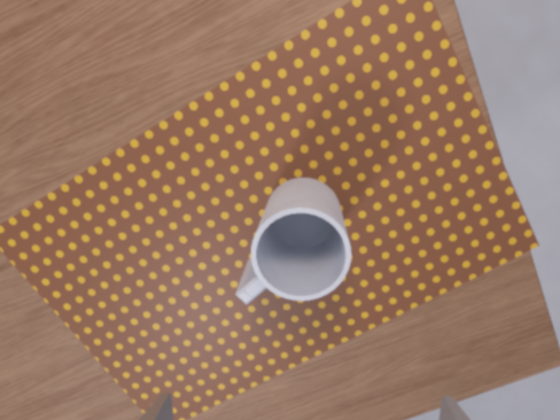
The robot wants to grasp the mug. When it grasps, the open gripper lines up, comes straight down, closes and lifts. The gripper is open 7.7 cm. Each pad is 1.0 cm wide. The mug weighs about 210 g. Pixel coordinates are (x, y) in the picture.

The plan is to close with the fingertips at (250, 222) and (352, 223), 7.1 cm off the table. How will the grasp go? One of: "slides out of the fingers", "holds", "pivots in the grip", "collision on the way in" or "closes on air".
holds
